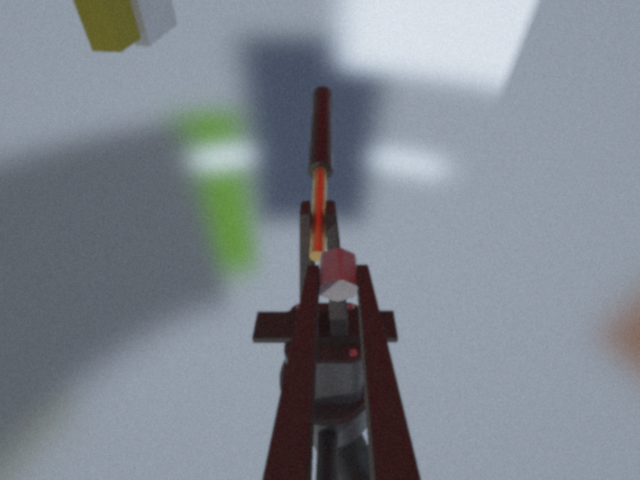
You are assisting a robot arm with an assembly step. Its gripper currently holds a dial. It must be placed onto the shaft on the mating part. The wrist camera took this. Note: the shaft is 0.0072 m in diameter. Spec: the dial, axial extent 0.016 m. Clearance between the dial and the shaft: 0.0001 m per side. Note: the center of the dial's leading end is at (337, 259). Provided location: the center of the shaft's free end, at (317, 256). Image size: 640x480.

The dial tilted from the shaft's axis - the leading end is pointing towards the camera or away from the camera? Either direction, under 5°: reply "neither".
neither
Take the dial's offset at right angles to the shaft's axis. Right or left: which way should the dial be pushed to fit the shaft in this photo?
It should be pushed to the left.
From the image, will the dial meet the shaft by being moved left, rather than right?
Yes
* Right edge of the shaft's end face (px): (325, 256)
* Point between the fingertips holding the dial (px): (337, 272)
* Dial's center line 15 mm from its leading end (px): (338, 289)
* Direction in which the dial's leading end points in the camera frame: [0.02, -0.76, 0.64]
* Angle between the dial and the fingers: 12°
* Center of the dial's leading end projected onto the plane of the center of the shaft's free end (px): (337, 253)
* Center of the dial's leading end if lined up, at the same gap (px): (317, 262)
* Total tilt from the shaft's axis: 2°
